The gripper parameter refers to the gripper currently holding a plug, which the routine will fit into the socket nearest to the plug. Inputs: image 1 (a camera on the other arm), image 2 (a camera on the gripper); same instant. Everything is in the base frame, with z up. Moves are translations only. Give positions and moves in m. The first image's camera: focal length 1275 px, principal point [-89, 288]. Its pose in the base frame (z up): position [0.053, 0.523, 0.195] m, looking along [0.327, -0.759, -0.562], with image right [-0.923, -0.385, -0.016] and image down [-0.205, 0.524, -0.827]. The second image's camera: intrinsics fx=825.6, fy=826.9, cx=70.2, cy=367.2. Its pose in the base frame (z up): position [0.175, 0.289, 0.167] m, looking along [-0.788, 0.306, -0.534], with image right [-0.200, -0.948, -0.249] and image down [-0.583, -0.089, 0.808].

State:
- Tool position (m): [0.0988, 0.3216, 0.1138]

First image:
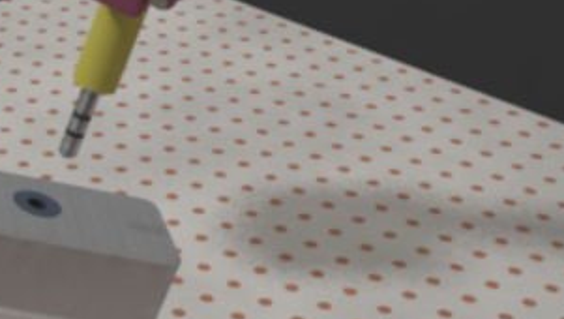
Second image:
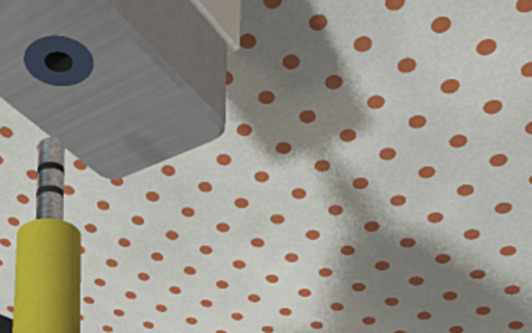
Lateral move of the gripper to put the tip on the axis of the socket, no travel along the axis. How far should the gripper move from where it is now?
[0.0021, -0.0005, 0.0004]
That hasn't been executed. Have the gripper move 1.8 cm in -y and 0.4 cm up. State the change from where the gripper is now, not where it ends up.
[0.0000, -0.0180, 0.0040]
